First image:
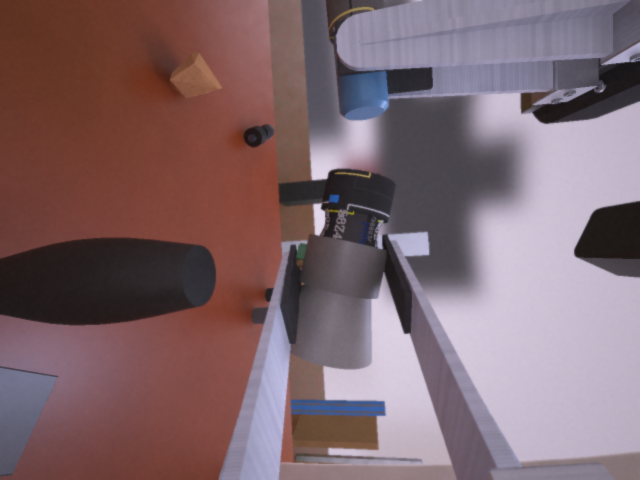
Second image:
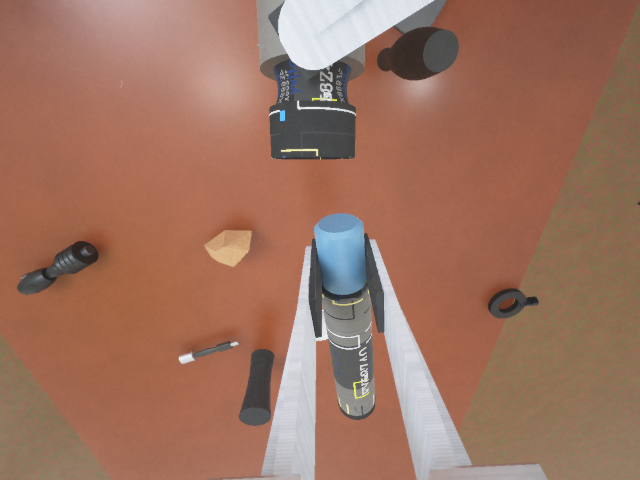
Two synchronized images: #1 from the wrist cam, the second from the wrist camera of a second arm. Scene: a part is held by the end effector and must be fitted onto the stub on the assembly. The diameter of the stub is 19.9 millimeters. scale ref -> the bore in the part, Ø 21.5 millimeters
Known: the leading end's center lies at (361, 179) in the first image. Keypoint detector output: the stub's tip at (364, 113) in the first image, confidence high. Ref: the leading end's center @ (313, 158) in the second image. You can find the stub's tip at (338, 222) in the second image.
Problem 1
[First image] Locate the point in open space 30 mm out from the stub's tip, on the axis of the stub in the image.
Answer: (370, 187)

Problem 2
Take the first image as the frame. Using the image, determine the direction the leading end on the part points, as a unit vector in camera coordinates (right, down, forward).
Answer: [0.21, -0.98, 0.01]

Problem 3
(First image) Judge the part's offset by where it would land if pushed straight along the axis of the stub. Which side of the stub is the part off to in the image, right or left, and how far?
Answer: Left, 4 mm

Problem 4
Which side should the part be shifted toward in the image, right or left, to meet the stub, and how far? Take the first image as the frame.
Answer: Right, 4 mm

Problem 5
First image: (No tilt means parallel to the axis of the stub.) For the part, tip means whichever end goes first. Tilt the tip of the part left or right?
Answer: Left

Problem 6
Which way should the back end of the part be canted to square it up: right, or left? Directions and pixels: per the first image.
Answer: It should be canted right.

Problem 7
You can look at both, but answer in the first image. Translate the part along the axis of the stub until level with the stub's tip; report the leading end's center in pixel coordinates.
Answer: (356, 120)

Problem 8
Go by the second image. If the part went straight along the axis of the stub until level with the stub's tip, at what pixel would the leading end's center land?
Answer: (321, 220)

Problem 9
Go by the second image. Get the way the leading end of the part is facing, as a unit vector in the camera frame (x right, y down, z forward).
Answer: [0.00, 0.97, 0.24]

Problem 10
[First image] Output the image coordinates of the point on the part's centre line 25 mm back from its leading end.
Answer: (349, 234)

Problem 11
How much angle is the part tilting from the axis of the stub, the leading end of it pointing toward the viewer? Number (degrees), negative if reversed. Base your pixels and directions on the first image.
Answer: -8

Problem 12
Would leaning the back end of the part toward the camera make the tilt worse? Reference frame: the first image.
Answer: Yes

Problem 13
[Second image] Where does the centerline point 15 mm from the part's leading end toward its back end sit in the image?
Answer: (312, 114)

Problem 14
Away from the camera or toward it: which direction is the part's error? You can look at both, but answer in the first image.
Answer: Away from the camera.

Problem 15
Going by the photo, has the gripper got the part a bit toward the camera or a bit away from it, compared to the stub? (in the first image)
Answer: A bit away from the camera, 6 mm.

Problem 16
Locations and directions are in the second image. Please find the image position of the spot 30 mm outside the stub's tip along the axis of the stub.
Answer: (330, 146)

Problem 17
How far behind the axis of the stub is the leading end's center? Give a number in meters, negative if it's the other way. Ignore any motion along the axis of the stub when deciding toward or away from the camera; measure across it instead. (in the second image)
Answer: 0.003

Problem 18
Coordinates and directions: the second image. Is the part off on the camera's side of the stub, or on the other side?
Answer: the other side
